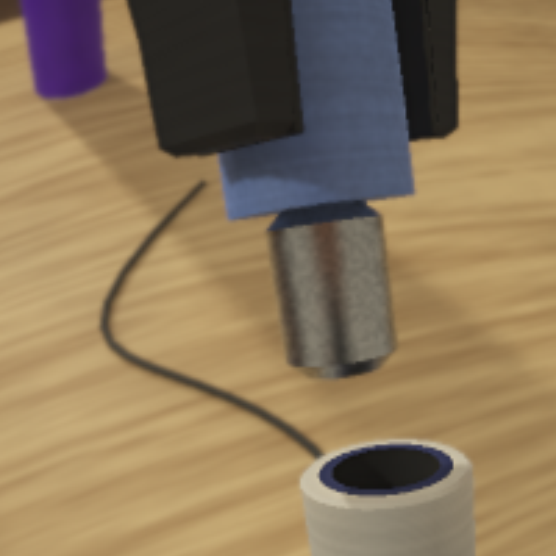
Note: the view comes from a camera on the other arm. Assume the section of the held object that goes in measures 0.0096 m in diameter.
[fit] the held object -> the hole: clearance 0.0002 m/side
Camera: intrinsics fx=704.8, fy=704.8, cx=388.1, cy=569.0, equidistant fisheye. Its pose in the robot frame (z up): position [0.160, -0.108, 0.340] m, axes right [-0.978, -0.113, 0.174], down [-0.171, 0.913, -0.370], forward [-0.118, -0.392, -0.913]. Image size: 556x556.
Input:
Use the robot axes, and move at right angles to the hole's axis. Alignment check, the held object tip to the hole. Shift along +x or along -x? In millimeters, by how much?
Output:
2.6 mm -x
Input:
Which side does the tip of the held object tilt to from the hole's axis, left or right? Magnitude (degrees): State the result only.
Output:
1.7° right
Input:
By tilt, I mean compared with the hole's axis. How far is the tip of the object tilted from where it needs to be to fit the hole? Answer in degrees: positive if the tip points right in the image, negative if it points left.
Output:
+1.7°
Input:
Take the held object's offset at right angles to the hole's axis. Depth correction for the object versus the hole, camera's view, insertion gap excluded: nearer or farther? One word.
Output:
farther
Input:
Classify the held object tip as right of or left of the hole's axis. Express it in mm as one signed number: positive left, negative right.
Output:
2.8
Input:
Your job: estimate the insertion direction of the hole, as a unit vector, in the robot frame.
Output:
[-0.29, 0.58, -0.76]
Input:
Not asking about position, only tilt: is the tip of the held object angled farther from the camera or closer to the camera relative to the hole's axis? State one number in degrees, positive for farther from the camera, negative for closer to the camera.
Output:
-1.9
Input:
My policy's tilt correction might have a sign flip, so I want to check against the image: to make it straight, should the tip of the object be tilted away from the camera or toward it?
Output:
The tip should be tilted away from the camera.
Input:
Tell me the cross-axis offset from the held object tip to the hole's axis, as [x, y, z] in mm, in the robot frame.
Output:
[-2.6, -2.3, -0.7]
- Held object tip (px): [343, 369]
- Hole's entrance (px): [385, 467]
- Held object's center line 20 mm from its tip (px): [311, 135]
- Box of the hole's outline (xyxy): [331, 448, 440, 490]
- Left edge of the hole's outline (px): [331, 473]
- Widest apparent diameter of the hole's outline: 109 px
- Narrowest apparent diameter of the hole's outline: 41 px
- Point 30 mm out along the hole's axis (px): [354, 135]
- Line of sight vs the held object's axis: 78.3°
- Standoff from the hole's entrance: 10.2 mm
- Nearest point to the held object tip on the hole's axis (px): [375, 360]
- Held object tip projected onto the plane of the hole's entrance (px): [356, 479]
